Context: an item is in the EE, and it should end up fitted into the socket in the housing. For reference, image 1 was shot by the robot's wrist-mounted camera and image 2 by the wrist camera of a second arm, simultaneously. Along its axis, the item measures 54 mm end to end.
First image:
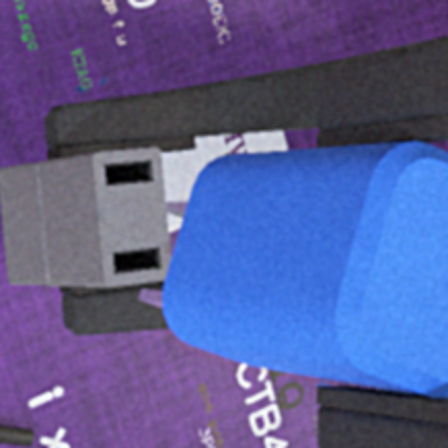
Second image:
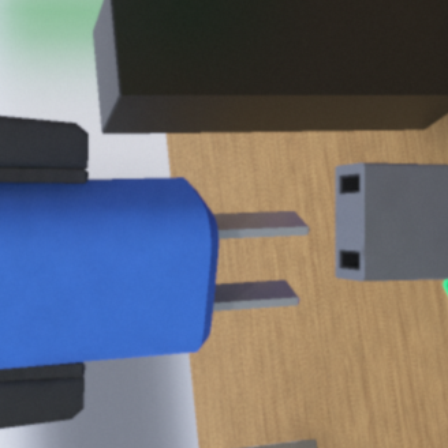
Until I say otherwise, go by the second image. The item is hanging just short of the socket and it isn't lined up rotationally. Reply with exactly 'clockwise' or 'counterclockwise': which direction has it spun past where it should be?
clockwise
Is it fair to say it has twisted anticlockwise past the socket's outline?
No
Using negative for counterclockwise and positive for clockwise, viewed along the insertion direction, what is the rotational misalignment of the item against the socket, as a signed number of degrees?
+24°
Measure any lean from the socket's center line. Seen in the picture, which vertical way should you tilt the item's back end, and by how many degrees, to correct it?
Up, 2°
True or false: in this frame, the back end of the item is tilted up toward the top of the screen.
False
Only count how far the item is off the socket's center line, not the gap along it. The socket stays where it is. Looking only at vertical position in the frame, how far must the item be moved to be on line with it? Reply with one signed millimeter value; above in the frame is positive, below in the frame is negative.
+6 mm
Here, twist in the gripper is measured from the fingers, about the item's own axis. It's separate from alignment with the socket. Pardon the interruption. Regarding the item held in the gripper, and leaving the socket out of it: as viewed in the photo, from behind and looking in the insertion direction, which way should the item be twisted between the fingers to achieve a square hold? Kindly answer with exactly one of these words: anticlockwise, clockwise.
anticlockwise
